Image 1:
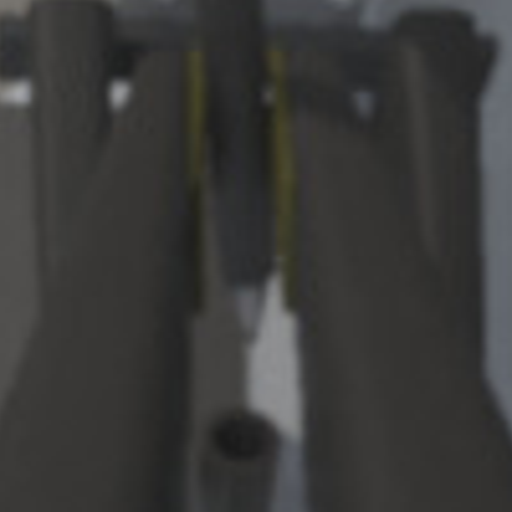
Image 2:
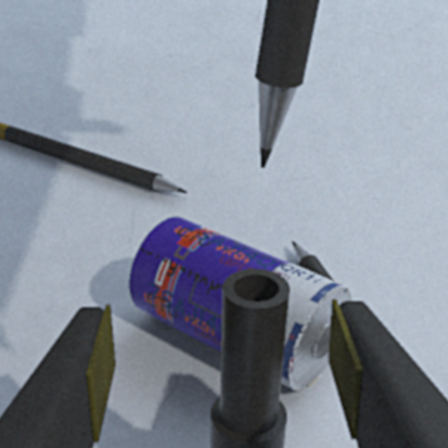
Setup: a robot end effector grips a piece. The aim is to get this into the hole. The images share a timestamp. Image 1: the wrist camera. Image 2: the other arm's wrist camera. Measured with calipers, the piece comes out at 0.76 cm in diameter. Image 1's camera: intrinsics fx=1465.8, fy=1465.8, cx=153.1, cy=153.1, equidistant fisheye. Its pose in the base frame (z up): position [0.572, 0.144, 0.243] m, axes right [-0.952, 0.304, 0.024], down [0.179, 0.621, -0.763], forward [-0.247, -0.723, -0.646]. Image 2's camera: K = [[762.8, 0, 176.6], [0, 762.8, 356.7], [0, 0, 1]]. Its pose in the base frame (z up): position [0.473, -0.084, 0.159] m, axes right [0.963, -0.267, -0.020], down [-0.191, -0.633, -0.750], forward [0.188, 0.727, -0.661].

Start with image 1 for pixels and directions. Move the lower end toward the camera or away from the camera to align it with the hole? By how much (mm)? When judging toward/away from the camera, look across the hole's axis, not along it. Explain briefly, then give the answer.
Image 1: lower end at (252, 344), hole at (240, 438)
Image 2: lower end at (262, 167), hole at (256, 287)
Let g be the gap along the axis, d the offset away from image 1's camera, and s the offset to the right in image 1
s ≈ 0.2 mm
In image 1 it looks 12.8 mm out along the axis: 0.63 g + 0.78 d = 12.8
In image 2 it looks 20.0 mm out along the axis: 0.81 g - 0.59 d + 0.03 s = 20.0
Solving: g = 23.1 mm, d = -2.2 mm
=> away, 2.2 mm
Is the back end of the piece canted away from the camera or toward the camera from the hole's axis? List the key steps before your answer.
Lower end at (252, 344)
50 mm back along its center line: (232, 48)
If it were straight, that would be at (283, 38)
The difference has a component of 11.7 px toward the camera
At about 5.27 px/mm, that's 11.7 / 5.27 = 2.2 mm
Its back end leans asin(2.2 / 50) = 3° that way, so its lower end points away from the camera
=> toward
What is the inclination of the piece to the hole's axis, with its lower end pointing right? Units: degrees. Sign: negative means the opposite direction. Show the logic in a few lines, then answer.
Lower end at (252, 344)
50 mm back along its center line: (232, 48)
If it were straight, that would be at (283, 38)
The difference has a component of 50.0 px left
At about 9.04 px/mm, that's 50.0 / 9.04 = 5.5 mm
Its back end leans asin(5.5 / 50) = 6° that way, so its lower end points right
=> 6
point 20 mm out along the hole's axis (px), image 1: (250, 347)
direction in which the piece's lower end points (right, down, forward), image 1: [0.09, 0.74, 0.67]
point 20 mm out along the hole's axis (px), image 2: (262, 190)
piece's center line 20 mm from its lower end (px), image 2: (285, 43)
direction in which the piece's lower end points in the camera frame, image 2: [-0.10, 0.76, 0.64]
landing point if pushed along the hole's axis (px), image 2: (256, 280)
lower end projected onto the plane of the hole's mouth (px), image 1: (241, 450)
